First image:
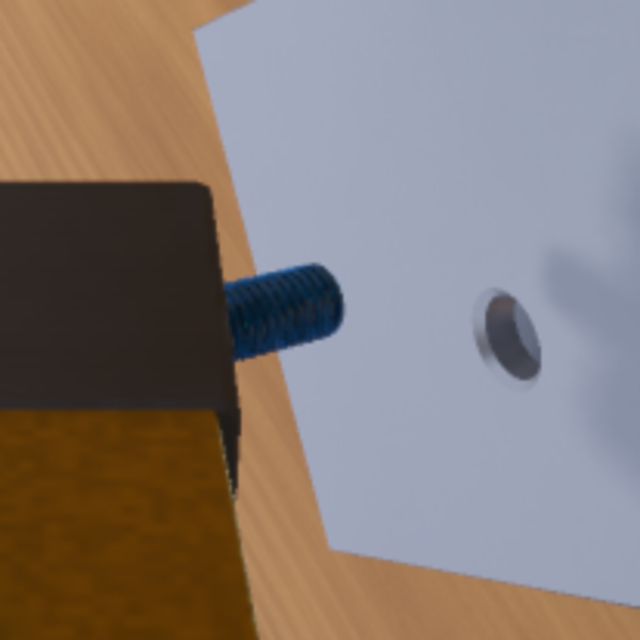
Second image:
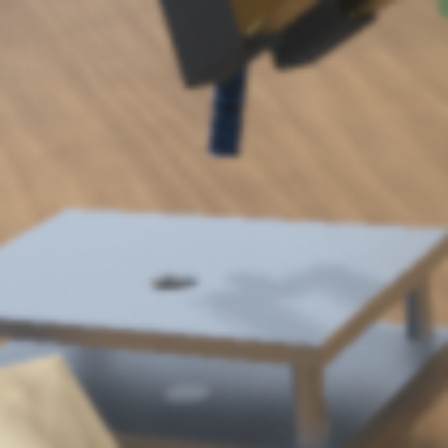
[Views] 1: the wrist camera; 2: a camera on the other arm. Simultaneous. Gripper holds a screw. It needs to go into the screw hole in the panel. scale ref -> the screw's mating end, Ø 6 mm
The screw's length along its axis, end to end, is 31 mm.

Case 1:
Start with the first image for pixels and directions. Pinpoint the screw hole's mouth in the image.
[505, 339]
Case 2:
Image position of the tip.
[320, 299]
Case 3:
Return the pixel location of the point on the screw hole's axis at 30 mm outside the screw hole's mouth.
[200, 439]
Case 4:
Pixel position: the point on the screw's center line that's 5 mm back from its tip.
[270, 312]
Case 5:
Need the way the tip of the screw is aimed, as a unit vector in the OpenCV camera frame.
[0.83, -0.10, 0.54]
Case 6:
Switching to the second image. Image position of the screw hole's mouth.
[175, 281]
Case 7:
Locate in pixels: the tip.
[223, 153]
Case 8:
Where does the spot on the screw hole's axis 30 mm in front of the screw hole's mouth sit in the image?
[158, 108]
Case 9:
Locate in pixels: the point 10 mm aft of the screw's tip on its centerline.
[229, 96]
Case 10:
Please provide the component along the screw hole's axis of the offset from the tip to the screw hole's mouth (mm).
20.3 mm
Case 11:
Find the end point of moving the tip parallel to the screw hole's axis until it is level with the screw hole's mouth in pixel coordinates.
[233, 268]
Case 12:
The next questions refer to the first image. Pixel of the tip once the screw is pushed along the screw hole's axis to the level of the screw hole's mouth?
[528, 238]
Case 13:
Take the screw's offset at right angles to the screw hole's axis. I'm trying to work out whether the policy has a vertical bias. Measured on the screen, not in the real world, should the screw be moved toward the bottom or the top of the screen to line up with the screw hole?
Bottom
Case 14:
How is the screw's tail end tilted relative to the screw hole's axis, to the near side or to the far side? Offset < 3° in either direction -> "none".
Near side
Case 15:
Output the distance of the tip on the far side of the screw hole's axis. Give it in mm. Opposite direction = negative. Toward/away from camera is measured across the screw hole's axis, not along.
-8.0
